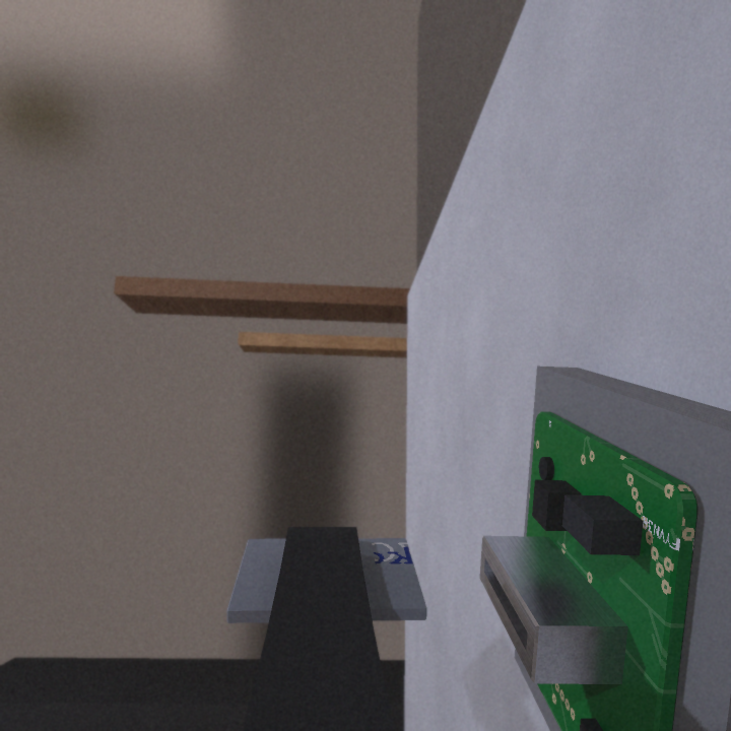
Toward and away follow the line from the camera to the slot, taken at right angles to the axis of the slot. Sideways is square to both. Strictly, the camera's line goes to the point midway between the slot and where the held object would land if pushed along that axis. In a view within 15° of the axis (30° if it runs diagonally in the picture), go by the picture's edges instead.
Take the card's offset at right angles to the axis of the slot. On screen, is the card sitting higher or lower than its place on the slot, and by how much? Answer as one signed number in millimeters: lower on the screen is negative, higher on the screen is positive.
+3.8 mm

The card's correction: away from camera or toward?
Toward the camera.
